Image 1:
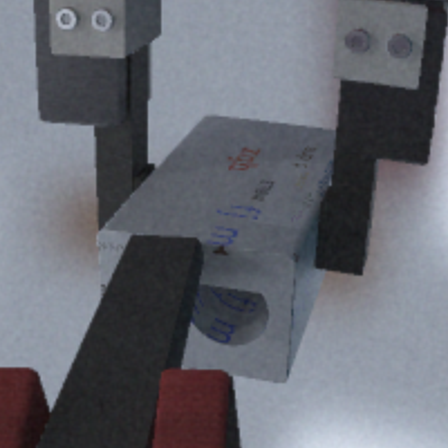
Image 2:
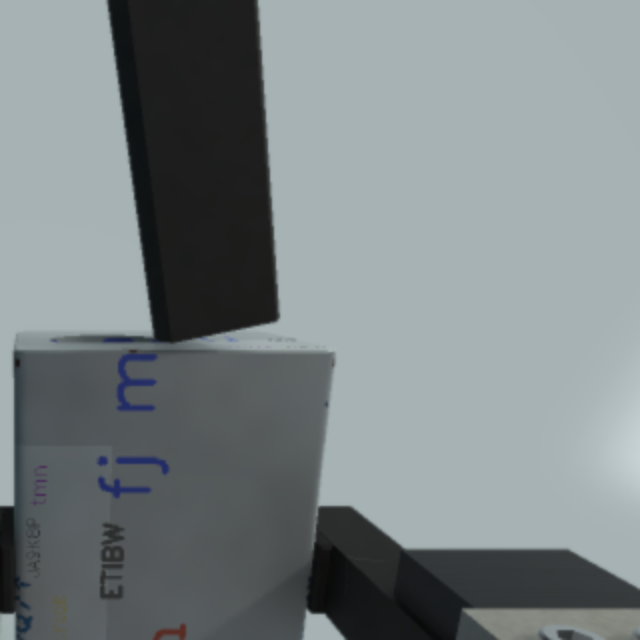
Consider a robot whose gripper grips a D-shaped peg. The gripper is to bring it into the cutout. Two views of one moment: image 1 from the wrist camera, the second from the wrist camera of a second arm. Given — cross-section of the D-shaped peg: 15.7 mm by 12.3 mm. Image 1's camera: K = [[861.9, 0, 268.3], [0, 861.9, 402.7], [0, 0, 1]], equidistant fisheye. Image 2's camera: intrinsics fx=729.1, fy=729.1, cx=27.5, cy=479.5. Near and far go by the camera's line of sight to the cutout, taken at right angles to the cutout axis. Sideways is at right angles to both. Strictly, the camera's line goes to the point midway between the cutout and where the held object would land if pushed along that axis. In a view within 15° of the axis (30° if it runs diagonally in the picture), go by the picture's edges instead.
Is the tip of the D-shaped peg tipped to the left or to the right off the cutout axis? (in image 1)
Left
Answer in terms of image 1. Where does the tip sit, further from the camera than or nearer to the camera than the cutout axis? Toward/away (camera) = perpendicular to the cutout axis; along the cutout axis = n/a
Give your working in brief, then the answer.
Image 1: tip at (164, 257), cutout at (227, 310)
Image 2: tip at (215, 325), cutout at (107, 340)
Let g be the gap along the axis, d the offset away from image 1's camera, and s the offset to the right in image 1
s ≈ -16.4 mm
In image 1 it looks -3.6 mm out along the axis: 0.57 g + 0.82 d + 0.07 s = -3.6
In image 2 it looks 2.0 mm out along the axis: 1.0 g + 0.08 d + 0.03 s = 2.0
Solving: g = 2.9 mm, d = -5.0 mm
=> Nearer
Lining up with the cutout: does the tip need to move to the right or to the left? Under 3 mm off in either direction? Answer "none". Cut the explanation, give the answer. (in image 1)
Right
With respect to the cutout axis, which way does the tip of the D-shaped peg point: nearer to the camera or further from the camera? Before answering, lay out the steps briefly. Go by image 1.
If it were straight, the D-shaped peg would be seen about 34° from end-on
It's seen about 22° from end-on
Its tail end leans 34 - 22 = 12° nearer to the camera, so its tip points further from the camera
=> Further
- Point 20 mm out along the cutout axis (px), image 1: (199, 365)
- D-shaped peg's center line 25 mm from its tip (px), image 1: (146, 309)
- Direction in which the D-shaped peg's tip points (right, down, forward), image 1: [0.01, -0.51, 0.86]
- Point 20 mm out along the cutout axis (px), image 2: (112, 192)
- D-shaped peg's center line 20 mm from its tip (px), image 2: (197, 158)
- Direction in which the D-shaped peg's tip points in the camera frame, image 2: [0.20, 0.90, 0.39]
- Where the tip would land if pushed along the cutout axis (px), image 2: (213, 348)
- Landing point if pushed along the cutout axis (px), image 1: (168, 250)
